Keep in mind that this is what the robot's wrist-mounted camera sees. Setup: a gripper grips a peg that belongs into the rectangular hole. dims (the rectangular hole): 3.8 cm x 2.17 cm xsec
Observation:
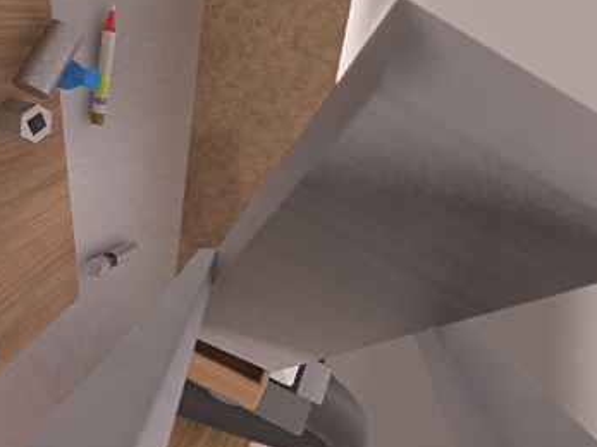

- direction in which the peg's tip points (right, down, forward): [-0.38, 0.55, 0.74]
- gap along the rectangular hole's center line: 31 mm
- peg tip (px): (235, 320)
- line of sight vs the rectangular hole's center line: 16 deg
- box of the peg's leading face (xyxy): [173, 272, 289, 372]

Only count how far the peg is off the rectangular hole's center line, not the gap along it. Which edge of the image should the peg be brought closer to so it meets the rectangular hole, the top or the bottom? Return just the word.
top
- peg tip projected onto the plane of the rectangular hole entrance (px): (232, 346)
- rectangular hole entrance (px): (227, 332)

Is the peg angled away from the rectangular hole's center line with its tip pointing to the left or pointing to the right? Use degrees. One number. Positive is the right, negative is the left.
-15

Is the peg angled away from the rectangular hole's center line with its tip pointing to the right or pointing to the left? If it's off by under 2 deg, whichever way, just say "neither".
left
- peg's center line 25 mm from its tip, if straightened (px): (238, 292)
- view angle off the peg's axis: 19 deg

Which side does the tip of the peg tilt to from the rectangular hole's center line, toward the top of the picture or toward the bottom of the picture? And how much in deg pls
6 deg up

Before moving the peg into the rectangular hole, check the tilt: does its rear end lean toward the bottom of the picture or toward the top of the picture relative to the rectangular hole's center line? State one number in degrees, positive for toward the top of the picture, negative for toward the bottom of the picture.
-6
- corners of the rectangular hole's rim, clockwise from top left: (199, 288), (280, 326), (258, 382), (170, 338)

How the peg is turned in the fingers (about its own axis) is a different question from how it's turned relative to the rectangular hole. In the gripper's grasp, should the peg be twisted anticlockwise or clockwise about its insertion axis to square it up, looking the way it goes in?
Anticlockwise

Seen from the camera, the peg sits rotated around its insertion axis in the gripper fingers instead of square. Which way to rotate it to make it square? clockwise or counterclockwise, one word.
counterclockwise

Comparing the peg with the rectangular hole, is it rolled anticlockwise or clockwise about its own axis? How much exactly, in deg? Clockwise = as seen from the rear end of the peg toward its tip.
5 deg anticlockwise

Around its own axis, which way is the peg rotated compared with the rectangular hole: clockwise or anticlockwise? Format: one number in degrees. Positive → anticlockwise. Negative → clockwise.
5
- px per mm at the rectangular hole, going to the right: 2.5
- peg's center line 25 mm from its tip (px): (259, 303)
